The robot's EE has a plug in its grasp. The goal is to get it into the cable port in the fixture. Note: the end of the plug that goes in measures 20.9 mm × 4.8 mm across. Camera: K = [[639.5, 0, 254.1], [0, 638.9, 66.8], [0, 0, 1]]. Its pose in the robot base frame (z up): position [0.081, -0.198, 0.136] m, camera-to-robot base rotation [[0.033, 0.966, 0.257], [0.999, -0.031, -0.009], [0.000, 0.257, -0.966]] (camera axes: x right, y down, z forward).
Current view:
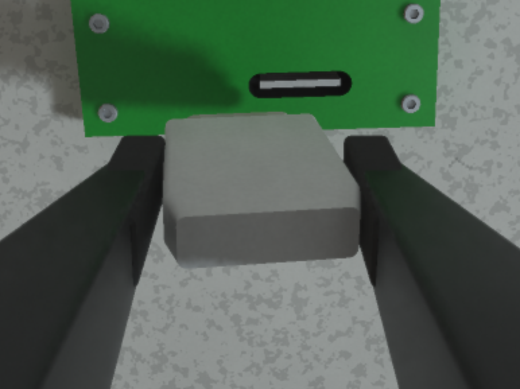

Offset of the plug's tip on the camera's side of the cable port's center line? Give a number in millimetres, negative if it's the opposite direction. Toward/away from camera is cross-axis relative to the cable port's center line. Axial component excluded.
-4.0
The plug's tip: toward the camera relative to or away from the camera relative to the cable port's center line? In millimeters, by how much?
away, 4.0 mm
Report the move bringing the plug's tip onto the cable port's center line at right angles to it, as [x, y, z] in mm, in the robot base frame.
[-4.6, 12.9, 0.0]
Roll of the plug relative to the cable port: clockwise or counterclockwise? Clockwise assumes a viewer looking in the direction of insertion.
clockwise
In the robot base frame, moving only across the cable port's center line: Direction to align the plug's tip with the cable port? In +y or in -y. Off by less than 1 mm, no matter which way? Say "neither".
+y
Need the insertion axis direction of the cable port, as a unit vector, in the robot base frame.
[0.00, 0.00, -1.00]
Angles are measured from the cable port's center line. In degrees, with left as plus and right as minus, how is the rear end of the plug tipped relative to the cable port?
-7°
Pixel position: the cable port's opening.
[300, 84]
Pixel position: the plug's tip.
[237, 124]
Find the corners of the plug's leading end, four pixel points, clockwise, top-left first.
[183, 114], [290, 110], [289, 133], [184, 138]
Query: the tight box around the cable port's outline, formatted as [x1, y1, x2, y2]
[248, 70, 351, 98]
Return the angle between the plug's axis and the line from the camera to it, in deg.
21 degrees
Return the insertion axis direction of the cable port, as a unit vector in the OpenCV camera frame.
[0.00, -0.26, 0.97]
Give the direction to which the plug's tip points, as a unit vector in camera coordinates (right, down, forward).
[-0.12, -0.25, 0.96]
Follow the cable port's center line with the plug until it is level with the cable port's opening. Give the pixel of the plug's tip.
[238, 107]
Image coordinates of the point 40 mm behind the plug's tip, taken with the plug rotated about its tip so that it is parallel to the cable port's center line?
[229, 227]
